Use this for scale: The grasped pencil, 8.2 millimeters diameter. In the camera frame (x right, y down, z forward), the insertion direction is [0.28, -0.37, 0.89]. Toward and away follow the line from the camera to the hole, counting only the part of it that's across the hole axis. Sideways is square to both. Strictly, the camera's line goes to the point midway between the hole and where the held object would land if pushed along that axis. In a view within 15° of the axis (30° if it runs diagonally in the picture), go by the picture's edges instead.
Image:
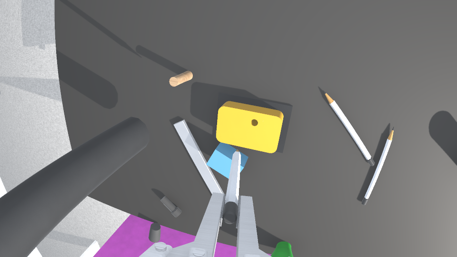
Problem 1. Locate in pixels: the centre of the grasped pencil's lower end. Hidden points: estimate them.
(237, 149)

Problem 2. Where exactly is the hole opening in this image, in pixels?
(254, 122)

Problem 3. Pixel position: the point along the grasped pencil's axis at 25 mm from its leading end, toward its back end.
(236, 156)

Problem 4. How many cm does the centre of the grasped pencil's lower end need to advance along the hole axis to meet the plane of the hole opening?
Unclear at this size: roughly 5.70 to 9.00 cm. A closer look would help.

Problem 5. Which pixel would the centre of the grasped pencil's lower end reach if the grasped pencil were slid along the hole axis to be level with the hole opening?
(250, 126)

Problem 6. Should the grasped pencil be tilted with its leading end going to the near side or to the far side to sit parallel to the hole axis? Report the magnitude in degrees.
16° to the near side

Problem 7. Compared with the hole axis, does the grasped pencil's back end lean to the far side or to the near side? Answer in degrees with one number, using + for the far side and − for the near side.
-16

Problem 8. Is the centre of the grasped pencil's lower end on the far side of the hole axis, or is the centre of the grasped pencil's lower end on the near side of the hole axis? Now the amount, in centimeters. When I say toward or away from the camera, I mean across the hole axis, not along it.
0.75 cm to the far side

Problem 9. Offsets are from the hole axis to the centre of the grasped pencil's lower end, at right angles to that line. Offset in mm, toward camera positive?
-7.5 mm
